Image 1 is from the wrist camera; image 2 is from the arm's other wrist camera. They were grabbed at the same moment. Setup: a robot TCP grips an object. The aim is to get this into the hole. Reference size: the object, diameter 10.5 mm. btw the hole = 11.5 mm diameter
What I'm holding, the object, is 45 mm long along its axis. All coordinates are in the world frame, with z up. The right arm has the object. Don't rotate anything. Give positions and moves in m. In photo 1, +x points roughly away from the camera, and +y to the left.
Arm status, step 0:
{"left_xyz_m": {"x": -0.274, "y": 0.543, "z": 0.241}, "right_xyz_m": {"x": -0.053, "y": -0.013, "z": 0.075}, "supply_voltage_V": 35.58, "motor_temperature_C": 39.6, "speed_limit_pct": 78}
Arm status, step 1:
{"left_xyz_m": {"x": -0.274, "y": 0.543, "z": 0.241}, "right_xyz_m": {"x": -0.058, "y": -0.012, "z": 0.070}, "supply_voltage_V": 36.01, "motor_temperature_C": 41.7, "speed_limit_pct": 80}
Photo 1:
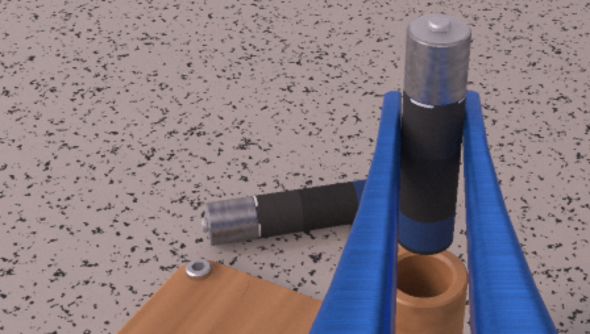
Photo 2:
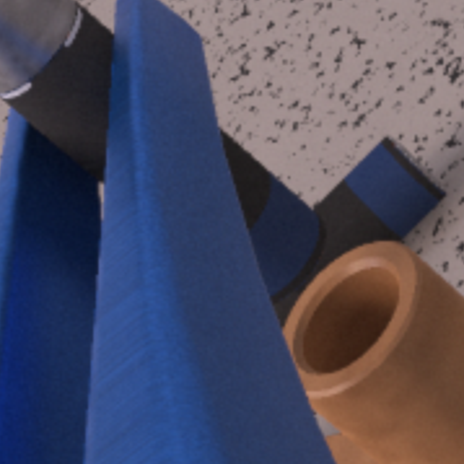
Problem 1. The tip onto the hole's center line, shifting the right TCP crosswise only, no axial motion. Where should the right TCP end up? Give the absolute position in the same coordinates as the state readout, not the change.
{"x": -0.058, "y": -0.012, "z": 0.070}
